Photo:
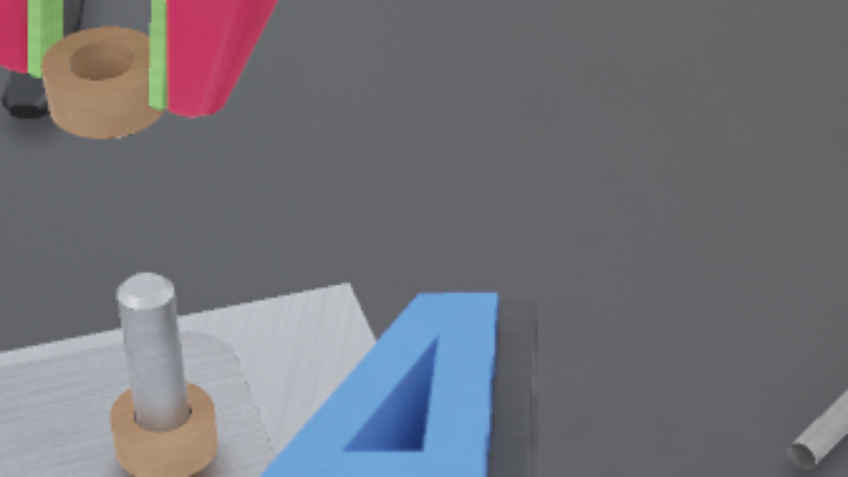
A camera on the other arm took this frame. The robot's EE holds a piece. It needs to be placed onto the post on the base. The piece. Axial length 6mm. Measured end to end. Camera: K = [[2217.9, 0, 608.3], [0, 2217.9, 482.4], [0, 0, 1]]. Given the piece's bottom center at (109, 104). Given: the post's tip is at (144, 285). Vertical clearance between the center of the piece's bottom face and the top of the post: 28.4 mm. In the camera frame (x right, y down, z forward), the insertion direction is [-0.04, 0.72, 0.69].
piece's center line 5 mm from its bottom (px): (103, 70)
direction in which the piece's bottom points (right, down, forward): [-0.01, 0.70, 0.72]
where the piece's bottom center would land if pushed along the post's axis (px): (135, 286)
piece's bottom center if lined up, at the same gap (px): (119, 103)
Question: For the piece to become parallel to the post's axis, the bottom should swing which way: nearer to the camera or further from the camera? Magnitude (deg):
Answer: 2 deg nearer
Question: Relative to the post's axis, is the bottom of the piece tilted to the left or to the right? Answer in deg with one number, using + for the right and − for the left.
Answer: 2
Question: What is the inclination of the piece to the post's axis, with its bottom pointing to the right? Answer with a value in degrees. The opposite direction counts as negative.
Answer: 2
